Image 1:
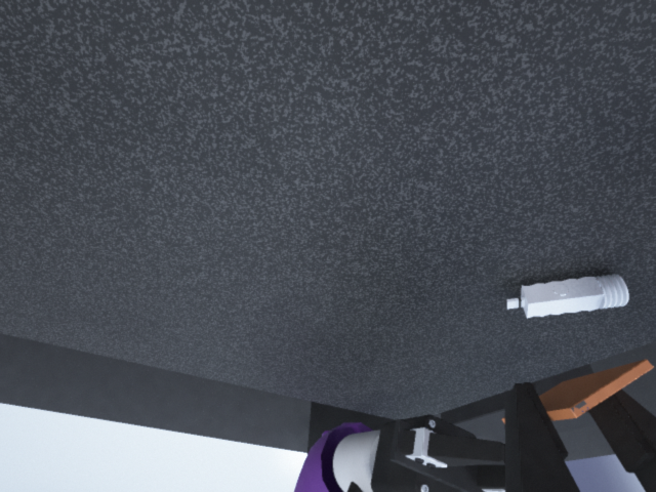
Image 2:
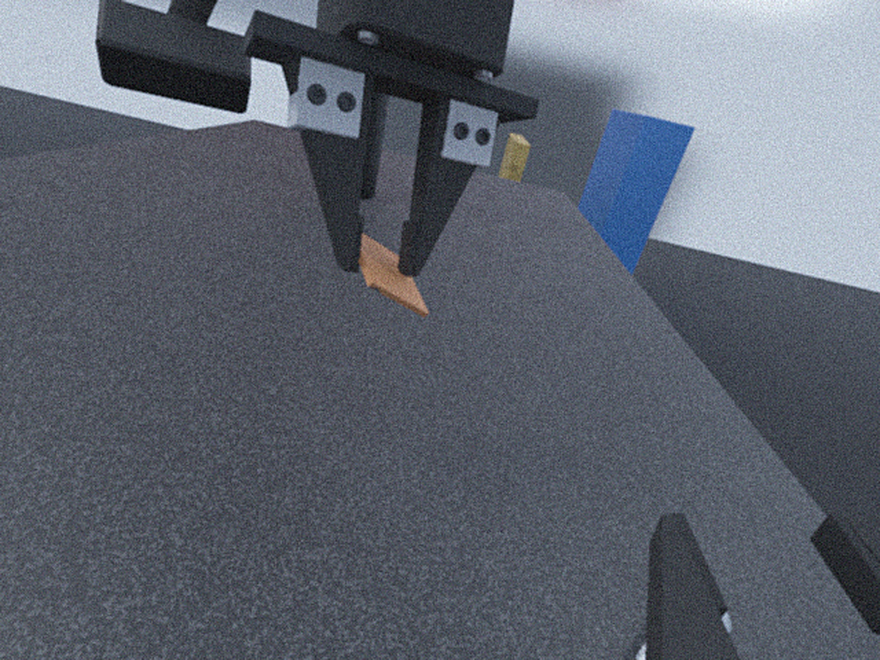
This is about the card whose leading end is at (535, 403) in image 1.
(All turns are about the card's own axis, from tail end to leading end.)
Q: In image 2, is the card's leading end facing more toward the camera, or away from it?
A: Toward
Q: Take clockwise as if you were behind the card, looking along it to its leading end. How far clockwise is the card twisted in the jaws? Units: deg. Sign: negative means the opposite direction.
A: -26
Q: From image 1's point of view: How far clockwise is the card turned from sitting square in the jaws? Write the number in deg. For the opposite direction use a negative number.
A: -26
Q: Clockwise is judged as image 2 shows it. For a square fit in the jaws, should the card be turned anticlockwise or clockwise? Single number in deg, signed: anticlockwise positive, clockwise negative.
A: 26
